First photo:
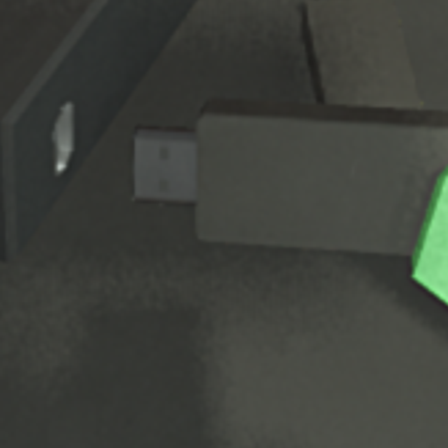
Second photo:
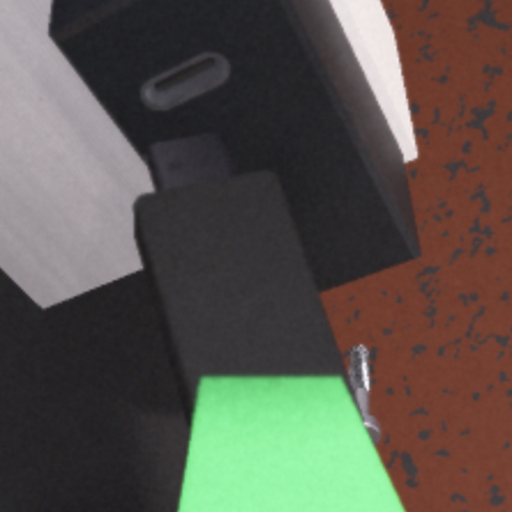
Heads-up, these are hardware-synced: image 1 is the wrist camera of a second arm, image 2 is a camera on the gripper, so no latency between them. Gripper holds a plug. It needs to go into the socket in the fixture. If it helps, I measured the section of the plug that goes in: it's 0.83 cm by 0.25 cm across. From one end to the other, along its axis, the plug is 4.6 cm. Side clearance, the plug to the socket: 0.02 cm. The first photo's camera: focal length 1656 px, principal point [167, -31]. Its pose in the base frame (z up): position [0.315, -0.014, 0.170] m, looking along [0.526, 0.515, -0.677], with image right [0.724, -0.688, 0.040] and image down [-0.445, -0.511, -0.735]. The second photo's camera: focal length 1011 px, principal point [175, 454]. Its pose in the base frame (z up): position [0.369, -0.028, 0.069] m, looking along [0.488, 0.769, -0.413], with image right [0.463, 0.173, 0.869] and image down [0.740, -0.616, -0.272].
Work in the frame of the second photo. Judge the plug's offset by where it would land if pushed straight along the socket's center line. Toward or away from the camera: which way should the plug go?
Toward the camera
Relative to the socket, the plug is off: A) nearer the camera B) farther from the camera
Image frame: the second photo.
B
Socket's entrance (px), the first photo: [63, 139]
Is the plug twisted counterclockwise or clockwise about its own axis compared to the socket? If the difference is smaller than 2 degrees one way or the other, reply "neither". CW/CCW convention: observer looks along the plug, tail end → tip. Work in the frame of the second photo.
Clockwise
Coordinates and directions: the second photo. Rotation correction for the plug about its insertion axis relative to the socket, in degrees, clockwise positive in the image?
-30
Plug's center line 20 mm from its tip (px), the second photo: [239, 316]
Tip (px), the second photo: [184, 144]
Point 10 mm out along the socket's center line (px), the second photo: [185, 147]
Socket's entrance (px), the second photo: [184, 82]
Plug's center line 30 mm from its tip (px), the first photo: [423, 182]
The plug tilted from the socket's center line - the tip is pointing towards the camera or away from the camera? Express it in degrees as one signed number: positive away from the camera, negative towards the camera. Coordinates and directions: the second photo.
-12
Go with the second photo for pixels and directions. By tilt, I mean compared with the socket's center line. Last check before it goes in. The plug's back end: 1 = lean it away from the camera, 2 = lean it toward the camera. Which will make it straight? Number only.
2
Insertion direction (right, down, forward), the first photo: [-0.90, -0.32, 0.30]
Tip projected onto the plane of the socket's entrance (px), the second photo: [183, 92]
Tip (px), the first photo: [134, 163]
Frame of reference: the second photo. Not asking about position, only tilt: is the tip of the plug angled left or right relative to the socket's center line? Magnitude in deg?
Left, 14 degrees
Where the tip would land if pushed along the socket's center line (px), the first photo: [68, 137]
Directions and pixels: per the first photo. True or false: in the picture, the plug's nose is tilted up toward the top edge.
False
